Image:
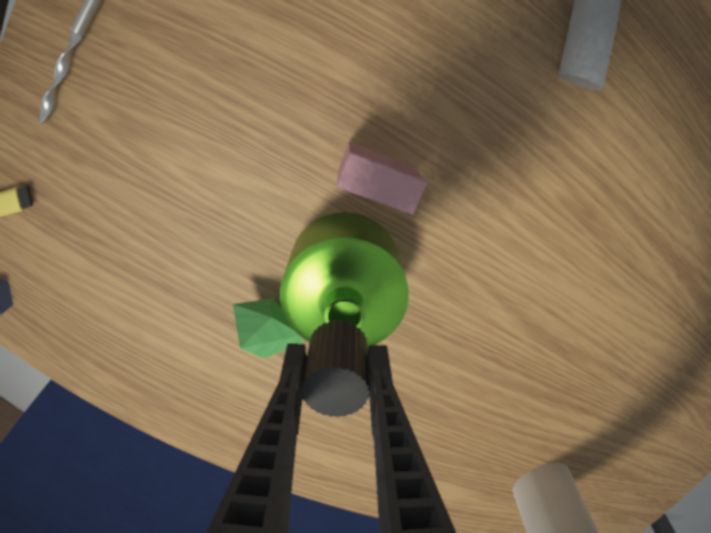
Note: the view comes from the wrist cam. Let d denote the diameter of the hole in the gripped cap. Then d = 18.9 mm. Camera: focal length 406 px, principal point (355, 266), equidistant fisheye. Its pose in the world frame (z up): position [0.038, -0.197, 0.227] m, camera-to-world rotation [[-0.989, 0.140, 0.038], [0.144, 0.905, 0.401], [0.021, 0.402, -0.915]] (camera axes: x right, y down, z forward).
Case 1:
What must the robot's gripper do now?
Move the gripped cap 2 mm to the right. Then guide it straight on.
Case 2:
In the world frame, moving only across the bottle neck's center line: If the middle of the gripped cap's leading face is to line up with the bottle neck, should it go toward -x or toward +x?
-x
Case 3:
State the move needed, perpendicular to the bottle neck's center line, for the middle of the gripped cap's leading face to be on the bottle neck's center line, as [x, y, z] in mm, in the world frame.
[-2.1, 0.7, 0.0]
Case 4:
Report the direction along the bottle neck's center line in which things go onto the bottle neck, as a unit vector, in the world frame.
[0.00, 0.00, -1.00]
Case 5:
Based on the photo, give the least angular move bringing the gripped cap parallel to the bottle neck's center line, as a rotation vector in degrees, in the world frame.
[1, -2, 0]
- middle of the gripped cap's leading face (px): (338, 344)
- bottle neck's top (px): (344, 316)
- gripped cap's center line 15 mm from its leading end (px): (336, 368)
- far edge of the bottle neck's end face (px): (344, 333)
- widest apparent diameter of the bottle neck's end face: 41 px
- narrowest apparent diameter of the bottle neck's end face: 35 px
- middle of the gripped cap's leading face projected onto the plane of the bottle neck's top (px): (339, 315)
